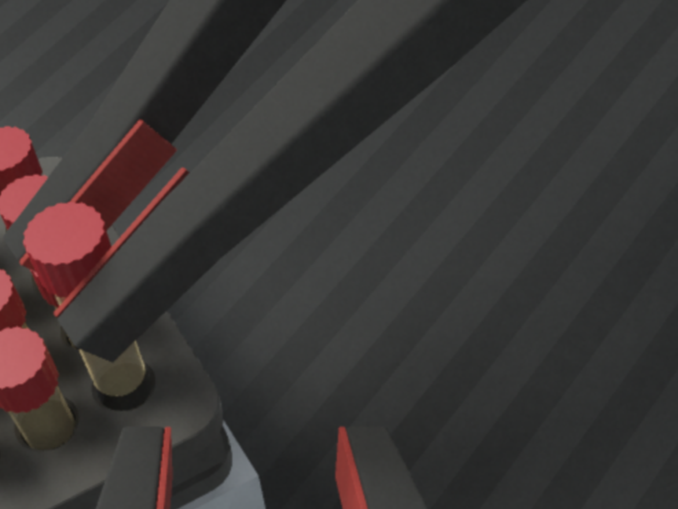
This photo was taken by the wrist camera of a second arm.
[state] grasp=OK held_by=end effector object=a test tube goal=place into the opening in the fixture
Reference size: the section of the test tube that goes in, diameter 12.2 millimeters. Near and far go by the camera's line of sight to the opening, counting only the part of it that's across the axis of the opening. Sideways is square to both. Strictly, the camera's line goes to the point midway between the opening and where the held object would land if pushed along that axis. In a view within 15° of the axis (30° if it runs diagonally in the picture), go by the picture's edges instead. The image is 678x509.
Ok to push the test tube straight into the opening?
Yes. It's lined up and straight, so push it straight in.
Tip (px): (119, 375)
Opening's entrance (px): (123, 384)
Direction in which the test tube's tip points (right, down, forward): [0.13, 0.51, 0.85]
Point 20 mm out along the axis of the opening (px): (103, 334)
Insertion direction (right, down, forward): [0.13, 0.50, 0.85]
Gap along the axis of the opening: 4.4 mm
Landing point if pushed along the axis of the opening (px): (123, 386)
